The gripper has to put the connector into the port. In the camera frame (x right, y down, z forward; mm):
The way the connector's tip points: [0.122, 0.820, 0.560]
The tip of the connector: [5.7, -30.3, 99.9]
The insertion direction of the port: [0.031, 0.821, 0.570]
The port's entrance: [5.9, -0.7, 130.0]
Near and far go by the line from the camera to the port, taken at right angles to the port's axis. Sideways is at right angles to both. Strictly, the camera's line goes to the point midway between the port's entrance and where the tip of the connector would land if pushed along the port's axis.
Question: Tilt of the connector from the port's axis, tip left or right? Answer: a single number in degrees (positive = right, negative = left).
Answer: 5
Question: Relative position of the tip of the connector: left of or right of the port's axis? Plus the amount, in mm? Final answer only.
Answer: Right, 1.3 mm
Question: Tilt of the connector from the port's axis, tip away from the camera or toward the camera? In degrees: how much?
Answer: 0°
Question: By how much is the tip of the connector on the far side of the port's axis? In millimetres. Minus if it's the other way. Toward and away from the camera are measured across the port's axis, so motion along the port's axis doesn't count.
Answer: -7.7
